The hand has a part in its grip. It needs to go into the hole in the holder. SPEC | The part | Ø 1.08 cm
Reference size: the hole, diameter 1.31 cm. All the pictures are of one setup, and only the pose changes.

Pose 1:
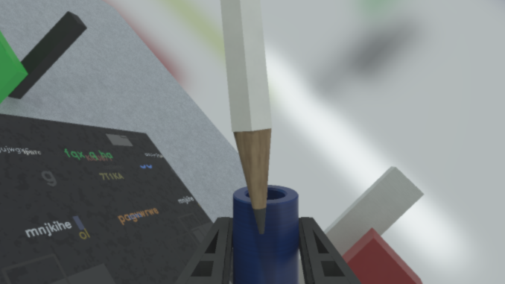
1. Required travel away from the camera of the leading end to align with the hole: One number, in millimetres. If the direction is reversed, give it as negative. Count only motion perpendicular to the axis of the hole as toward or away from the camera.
34.7

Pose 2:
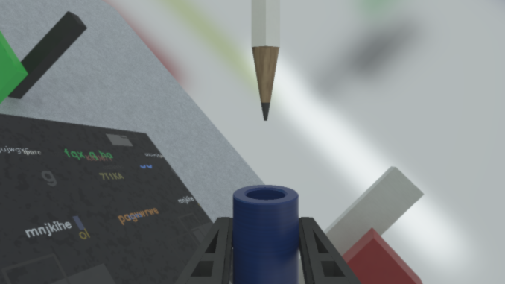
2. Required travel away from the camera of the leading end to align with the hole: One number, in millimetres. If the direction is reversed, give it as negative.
0.0

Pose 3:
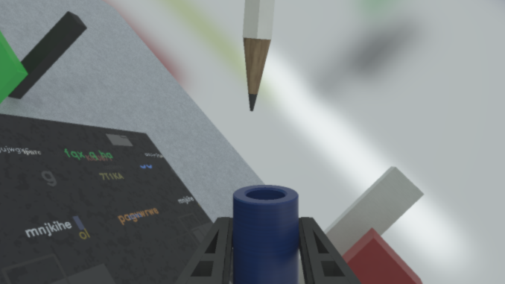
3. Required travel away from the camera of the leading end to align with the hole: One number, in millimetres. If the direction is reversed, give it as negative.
-0.9

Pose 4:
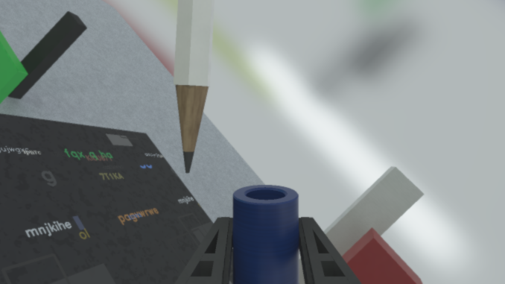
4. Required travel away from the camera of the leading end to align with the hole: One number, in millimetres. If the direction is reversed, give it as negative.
17.3

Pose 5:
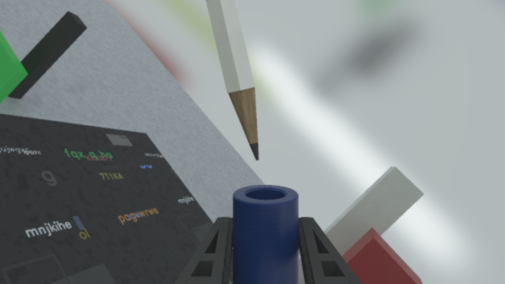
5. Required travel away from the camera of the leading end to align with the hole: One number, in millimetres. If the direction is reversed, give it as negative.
-1.3

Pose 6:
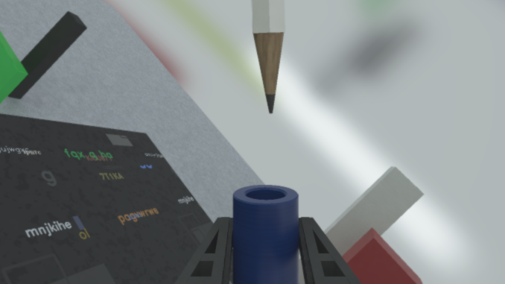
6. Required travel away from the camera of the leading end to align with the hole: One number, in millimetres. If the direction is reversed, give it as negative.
10.0

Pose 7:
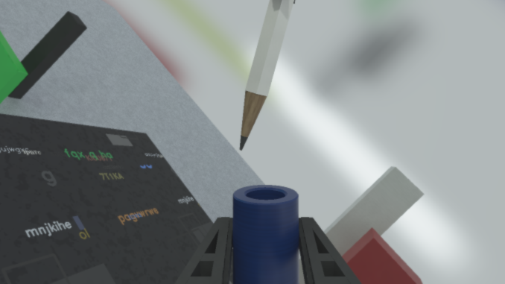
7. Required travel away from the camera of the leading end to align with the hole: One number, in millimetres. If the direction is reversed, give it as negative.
-26.8

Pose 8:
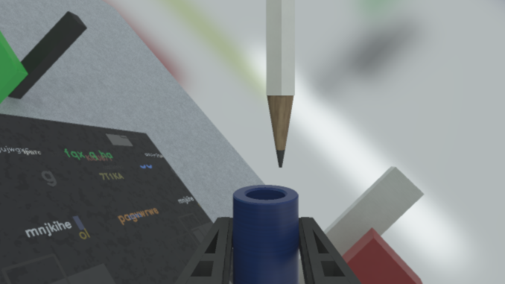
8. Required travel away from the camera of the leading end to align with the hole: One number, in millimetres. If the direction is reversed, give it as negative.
-1.7
